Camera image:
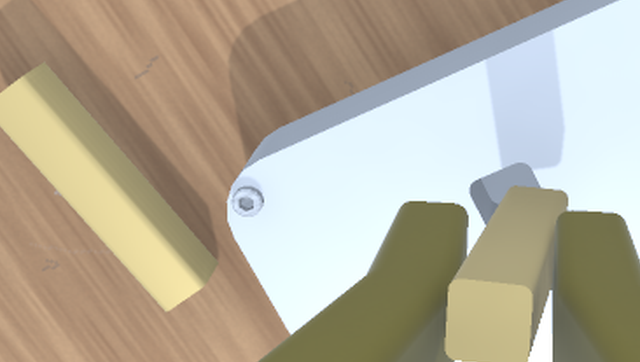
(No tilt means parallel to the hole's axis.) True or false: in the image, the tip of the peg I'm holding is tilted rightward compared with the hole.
True
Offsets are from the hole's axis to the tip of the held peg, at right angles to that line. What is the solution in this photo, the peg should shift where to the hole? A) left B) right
A
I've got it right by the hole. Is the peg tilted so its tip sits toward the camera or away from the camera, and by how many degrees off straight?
Tip away from the camera, 10°
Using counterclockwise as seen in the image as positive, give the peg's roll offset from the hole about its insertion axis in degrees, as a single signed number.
-28
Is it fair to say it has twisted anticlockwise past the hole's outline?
No
